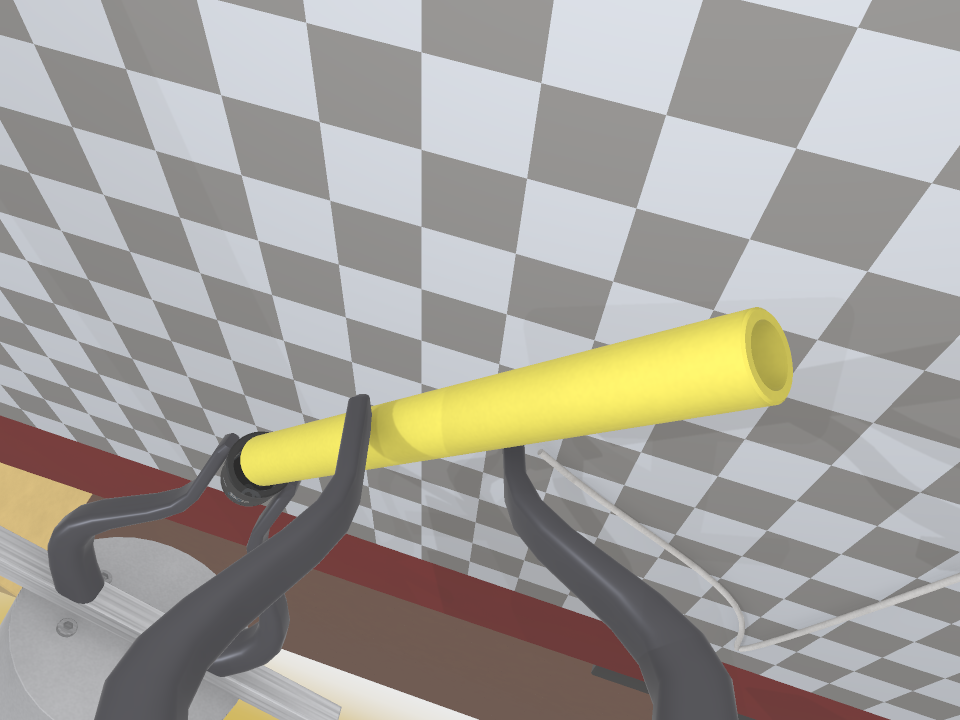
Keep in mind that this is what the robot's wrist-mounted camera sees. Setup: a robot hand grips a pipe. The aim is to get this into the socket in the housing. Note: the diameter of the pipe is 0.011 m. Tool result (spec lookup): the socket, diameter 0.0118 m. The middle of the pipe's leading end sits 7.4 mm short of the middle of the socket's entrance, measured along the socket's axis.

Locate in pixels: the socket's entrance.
(261, 464)
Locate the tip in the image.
(264, 460)
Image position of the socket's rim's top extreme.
(262, 438)
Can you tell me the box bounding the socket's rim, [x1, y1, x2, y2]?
[233, 438, 287, 490]
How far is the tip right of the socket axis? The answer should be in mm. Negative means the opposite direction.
0.0
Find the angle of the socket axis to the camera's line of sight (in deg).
8
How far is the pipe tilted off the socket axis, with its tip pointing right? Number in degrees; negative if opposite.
-22
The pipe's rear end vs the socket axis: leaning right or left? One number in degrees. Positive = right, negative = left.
22
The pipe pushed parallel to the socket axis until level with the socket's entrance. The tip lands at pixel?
(261, 464)
